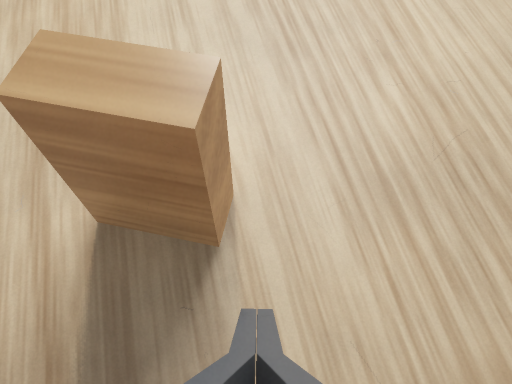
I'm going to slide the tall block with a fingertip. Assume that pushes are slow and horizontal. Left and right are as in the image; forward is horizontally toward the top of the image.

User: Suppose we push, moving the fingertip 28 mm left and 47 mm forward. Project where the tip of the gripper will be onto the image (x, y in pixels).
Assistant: (176, 199)

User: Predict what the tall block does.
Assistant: It slides, and turns counterclockwise by about 15° (seen from above).

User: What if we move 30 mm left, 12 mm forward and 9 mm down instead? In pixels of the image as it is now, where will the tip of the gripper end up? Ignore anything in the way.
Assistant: (166, 305)

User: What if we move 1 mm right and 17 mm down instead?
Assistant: (259, 346)

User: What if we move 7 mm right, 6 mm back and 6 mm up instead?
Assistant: (279, 356)
